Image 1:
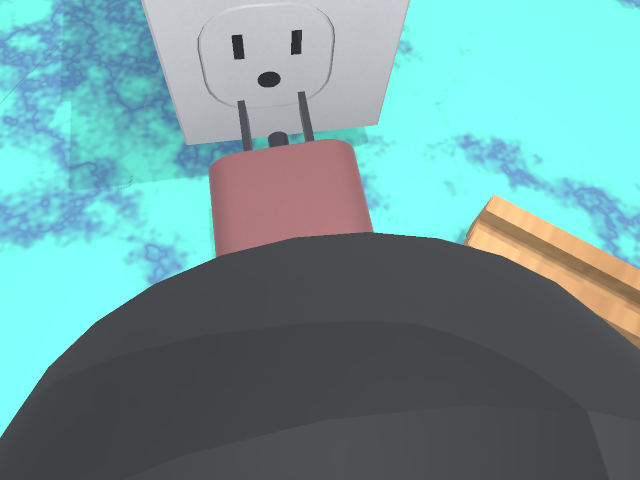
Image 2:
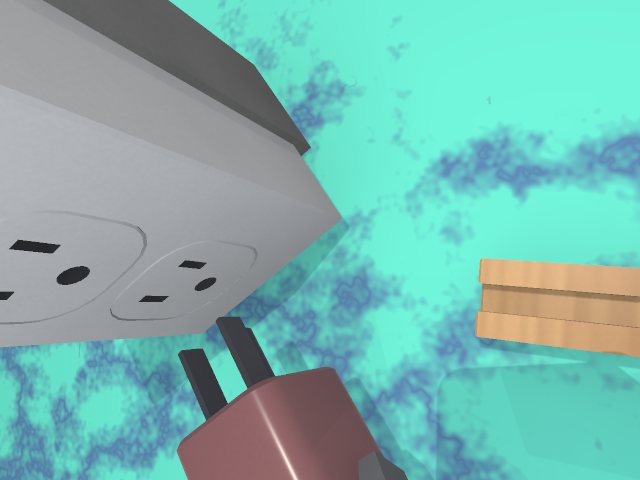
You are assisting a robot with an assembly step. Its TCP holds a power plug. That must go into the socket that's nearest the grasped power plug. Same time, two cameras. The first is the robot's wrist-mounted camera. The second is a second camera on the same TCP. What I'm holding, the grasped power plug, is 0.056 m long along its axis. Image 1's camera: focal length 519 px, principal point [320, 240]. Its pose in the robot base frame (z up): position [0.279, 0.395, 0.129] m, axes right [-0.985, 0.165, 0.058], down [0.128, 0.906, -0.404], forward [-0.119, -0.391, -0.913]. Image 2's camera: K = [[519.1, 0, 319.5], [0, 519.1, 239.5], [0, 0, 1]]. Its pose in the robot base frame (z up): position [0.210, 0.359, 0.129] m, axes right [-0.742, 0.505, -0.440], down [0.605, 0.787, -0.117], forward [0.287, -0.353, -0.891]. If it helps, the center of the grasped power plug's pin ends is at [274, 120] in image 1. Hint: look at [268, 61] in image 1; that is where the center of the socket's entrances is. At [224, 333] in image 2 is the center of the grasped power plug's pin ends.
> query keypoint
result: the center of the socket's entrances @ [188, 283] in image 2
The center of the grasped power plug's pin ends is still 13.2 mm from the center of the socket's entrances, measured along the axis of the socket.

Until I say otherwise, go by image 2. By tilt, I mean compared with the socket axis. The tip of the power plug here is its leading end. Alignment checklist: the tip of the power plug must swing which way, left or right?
left
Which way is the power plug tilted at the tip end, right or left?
Right
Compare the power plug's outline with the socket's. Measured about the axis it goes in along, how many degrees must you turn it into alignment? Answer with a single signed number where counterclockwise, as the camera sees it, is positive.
-4 degrees
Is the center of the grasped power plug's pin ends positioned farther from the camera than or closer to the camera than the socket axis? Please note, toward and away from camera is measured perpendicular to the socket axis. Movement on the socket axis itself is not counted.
farther
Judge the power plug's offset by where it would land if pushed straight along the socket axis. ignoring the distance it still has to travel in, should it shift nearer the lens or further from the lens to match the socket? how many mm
nearer the lens, 3.4 mm
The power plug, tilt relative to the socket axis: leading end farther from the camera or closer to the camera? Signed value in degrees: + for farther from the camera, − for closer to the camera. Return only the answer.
2
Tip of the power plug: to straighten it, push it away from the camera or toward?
Toward
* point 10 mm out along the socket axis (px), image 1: [274, 97]
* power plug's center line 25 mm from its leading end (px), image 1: [290, 217]
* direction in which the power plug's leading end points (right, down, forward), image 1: [-0.17, -0.89, 0.43]
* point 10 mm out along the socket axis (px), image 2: [208, 320]
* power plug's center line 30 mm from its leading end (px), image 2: [285, 460]
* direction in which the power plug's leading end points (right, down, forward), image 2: [-0.48, -0.78, 0.40]
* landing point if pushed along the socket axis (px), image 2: [199, 284]
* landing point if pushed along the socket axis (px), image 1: [267, 74]
